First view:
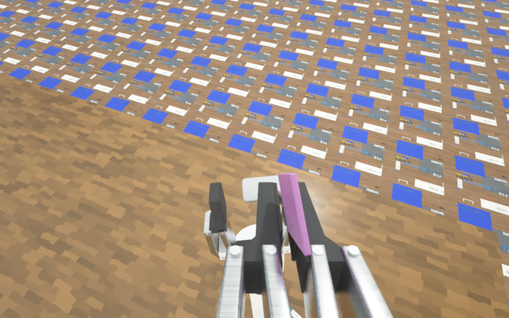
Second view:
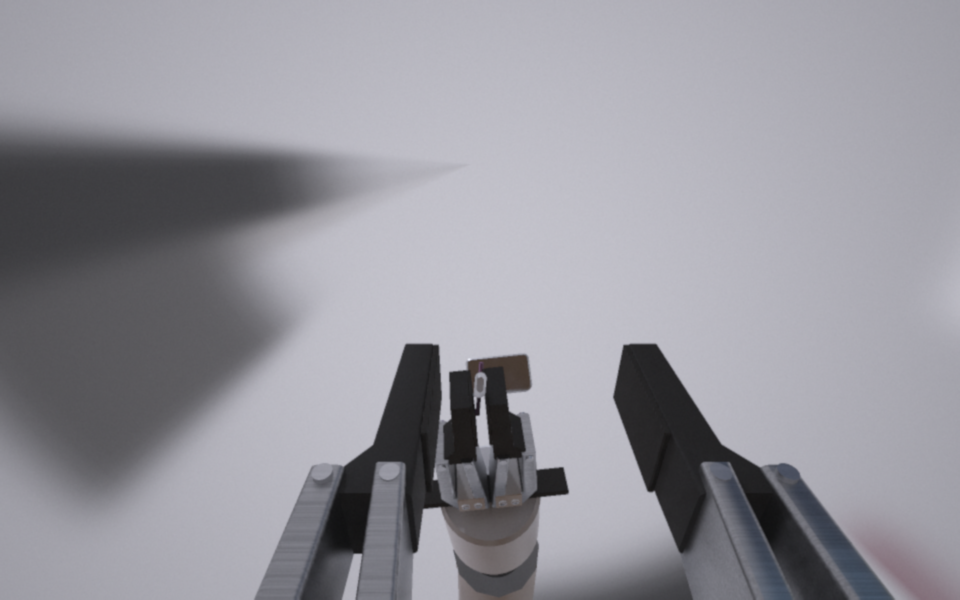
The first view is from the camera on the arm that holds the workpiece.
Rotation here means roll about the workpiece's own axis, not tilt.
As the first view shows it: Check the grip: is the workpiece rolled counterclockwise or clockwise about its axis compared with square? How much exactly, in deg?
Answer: 10° counterclockwise

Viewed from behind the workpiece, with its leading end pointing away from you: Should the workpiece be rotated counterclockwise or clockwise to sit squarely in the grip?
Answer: Clockwise

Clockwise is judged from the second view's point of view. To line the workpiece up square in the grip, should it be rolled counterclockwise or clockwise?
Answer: Counterclockwise

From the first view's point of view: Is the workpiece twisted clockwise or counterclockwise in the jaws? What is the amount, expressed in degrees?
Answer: 10° counterclockwise
